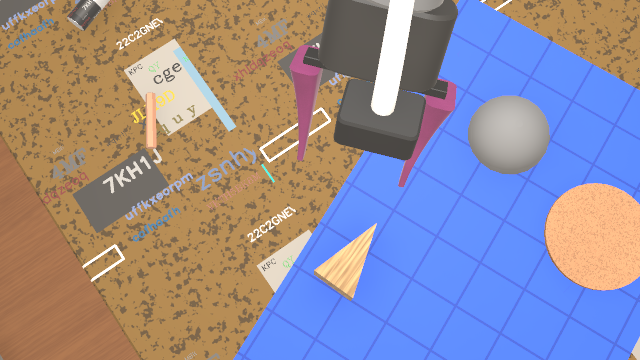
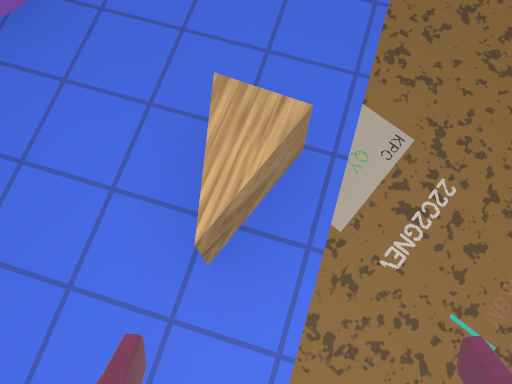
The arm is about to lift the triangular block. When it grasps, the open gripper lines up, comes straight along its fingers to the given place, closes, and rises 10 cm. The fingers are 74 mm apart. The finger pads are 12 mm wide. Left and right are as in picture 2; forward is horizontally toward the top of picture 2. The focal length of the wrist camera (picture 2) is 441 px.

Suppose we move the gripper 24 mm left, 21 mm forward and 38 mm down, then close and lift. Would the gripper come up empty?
Yes.
